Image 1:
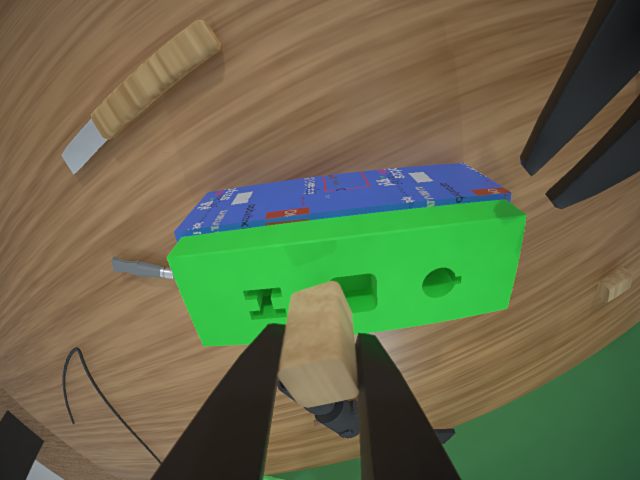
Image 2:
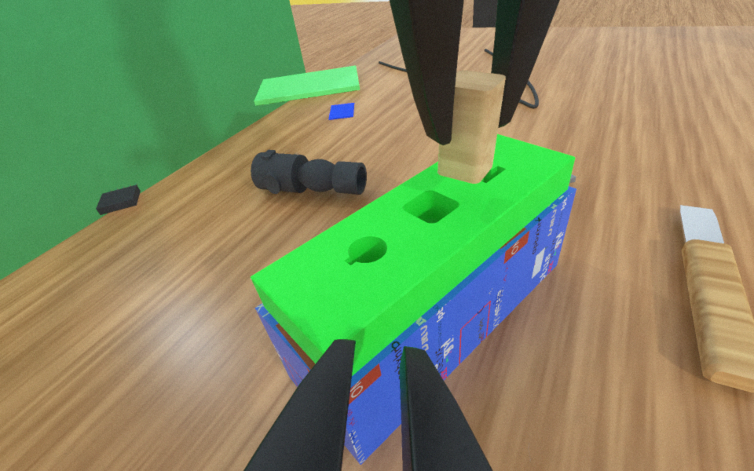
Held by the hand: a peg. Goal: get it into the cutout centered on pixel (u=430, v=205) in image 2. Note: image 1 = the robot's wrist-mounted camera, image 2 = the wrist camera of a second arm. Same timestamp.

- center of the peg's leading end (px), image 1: [321, 306]
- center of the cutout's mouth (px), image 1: [353, 295]
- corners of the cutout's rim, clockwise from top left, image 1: [327, 278], [376, 272], [377, 310], [332, 315]
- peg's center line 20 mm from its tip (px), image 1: [320, 352]
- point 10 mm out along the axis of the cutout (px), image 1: [356, 313]
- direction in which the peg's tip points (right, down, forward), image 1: [0.03, -0.43, 0.90]
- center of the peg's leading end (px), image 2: [465, 169]
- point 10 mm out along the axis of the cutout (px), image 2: [430, 183]
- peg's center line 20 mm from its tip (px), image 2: [470, 114]
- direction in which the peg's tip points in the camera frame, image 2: [0.06, 0.77, 0.64]
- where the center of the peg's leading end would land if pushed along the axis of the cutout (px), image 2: [464, 199]
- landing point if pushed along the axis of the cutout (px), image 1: [320, 282]
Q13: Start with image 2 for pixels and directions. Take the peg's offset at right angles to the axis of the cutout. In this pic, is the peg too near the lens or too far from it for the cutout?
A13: Too far
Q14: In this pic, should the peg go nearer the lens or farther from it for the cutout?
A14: Nearer
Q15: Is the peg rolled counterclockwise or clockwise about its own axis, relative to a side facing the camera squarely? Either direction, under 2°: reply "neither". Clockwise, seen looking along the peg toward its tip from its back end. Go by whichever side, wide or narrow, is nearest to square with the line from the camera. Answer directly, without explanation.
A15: clockwise
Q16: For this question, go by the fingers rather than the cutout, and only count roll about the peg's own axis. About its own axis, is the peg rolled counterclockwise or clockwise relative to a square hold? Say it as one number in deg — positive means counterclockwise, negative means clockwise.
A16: 29
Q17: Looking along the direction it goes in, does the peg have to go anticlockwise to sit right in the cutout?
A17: No
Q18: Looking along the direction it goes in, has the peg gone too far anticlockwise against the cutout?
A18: Yes
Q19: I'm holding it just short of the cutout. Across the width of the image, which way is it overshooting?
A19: To the right.
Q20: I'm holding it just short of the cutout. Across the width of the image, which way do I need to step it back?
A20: To the left.
